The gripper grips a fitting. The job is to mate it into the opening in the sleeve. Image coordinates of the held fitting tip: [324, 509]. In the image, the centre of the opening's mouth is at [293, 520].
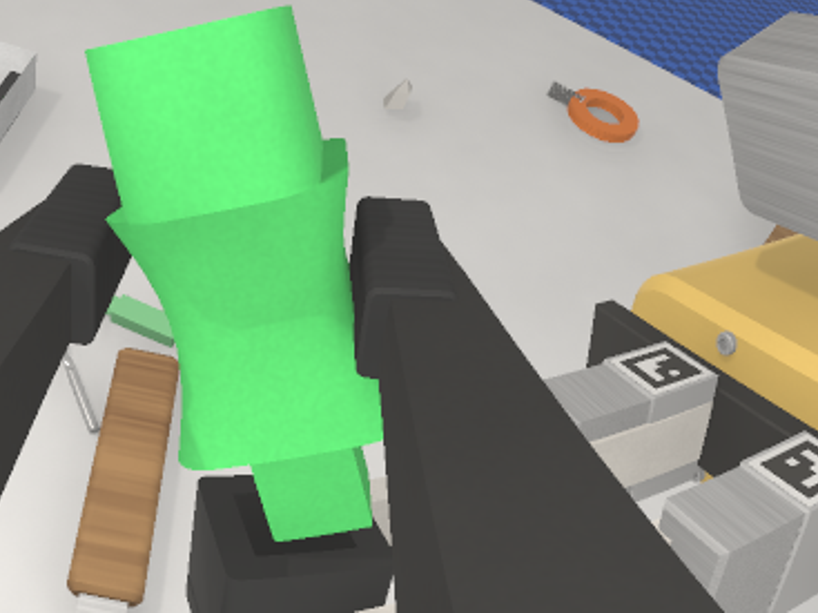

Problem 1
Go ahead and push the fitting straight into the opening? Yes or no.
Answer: No. Tilt the fitting's rear end 21° right and 2° to the near side, pivoting on its tip. Twist it 18° counterclockwise, as seen from its rear end. Shift the fitting 3.9 mm left and 1.2 mm to the far side. Then slide it straight in.
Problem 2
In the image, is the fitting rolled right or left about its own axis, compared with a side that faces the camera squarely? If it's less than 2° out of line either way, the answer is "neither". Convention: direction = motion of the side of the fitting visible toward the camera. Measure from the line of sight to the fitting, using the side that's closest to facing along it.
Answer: left
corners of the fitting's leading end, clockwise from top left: [282, 493], [367, 478], [371, 526], [277, 541]
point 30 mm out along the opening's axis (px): [324, 340]
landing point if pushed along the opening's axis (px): [320, 530]
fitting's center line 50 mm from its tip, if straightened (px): [386, 167]
